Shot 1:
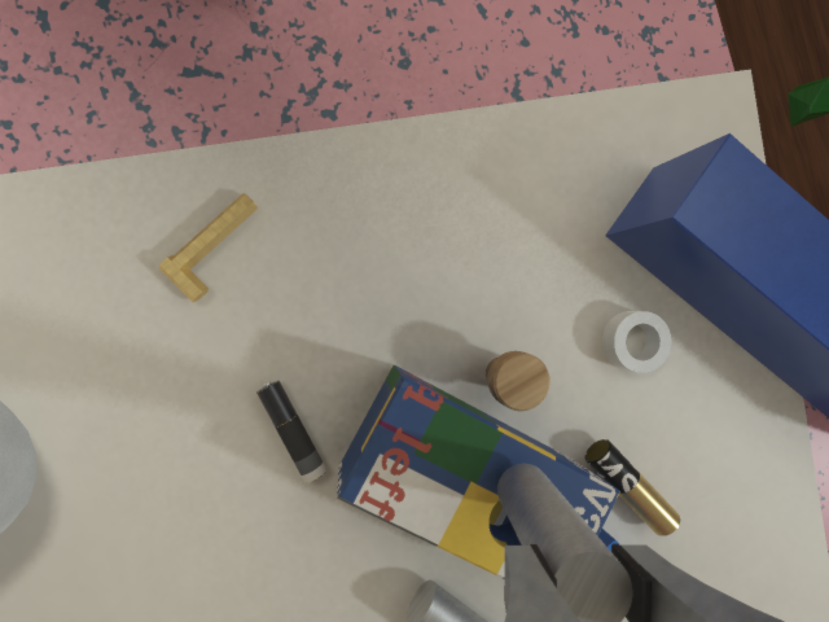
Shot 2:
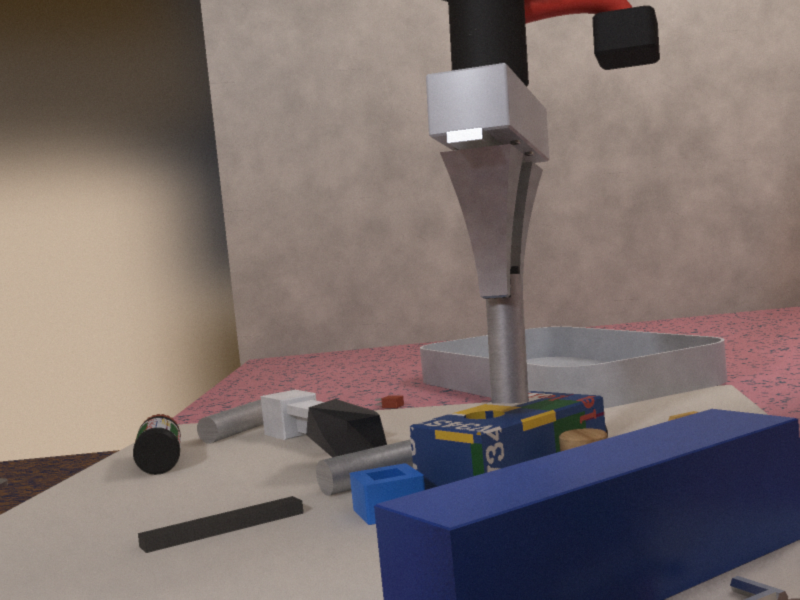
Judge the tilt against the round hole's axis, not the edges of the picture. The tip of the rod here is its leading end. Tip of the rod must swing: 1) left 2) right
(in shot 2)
2

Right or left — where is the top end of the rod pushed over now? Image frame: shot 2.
It is pushed over to the right.

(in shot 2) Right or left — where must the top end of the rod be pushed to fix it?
It must be pushed to the left.

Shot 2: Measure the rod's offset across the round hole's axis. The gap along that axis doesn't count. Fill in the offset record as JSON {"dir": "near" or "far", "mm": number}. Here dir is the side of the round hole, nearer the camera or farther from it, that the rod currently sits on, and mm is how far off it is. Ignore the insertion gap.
{"dir": "near", "mm": 4.1}

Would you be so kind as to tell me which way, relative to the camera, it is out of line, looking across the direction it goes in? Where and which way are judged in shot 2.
Toward the camera

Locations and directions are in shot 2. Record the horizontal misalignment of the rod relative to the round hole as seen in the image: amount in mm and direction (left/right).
14.1 mm right

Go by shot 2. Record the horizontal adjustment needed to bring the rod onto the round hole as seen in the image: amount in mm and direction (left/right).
14.1 mm left

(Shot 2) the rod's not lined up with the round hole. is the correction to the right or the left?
to the left

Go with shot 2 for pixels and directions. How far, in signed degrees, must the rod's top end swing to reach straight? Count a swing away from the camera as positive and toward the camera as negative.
-6°
